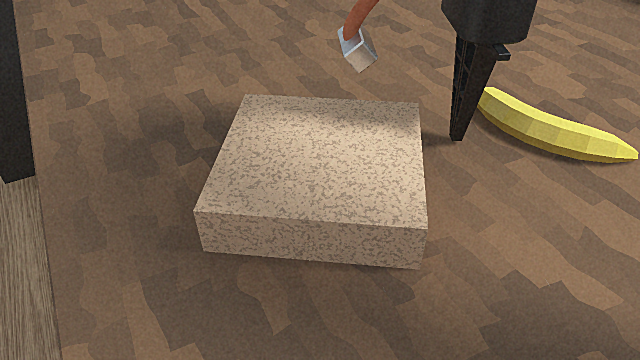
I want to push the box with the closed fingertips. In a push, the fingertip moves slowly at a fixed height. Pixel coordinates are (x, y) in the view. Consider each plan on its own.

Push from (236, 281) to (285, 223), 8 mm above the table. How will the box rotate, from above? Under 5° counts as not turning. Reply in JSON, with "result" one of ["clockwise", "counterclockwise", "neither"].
{"result": "neither"}

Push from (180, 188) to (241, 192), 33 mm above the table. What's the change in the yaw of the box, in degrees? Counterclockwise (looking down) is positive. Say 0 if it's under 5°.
9

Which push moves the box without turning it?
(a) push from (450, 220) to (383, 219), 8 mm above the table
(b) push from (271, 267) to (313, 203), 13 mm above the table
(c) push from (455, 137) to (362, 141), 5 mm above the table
(b)

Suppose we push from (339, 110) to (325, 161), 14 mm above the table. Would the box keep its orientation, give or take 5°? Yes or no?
Yes

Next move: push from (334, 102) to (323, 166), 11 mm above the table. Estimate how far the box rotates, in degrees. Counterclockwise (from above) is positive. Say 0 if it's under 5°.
0

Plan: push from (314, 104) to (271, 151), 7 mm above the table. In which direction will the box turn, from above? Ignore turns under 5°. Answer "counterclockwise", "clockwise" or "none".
counterclockwise

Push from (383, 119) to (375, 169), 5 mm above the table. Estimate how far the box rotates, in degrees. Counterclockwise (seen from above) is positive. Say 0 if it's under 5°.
-19

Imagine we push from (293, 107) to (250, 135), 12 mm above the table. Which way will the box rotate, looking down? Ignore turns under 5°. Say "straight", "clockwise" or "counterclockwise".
counterclockwise

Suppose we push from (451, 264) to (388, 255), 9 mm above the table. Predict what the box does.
It slides, and turns clockwise by about 10° (seen from above).

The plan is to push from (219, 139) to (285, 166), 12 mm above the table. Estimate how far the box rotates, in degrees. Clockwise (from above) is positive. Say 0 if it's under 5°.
0
